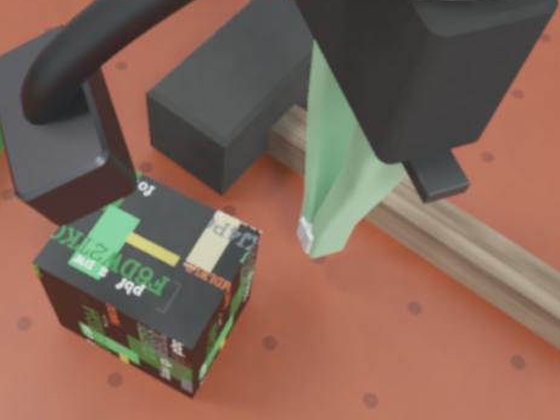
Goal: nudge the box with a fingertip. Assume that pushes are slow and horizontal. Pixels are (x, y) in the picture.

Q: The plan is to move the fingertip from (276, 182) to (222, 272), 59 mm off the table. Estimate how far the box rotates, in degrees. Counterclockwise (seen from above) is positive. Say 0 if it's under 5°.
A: -29
